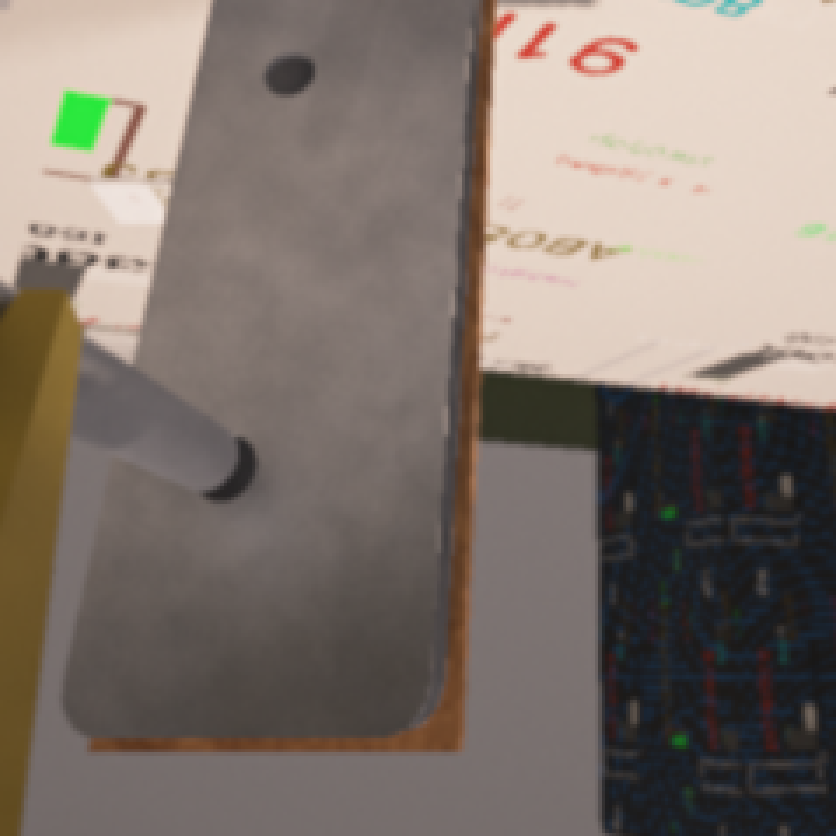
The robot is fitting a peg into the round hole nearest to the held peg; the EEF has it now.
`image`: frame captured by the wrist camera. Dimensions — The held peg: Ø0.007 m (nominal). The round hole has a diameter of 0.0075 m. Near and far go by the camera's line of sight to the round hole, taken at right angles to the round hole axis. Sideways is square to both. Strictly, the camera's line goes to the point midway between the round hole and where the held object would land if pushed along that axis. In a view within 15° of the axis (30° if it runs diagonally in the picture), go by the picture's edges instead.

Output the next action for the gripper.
It's lined up and straight, so slide it straight in.

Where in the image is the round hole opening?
(225, 467)

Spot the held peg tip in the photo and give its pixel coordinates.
(209, 458)

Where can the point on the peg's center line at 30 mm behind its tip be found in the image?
(120, 409)

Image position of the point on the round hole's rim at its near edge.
(250, 482)

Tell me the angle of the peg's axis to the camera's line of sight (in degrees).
18°

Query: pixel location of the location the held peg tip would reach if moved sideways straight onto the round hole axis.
(210, 458)

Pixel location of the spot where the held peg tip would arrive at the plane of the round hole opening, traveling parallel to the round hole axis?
(224, 467)
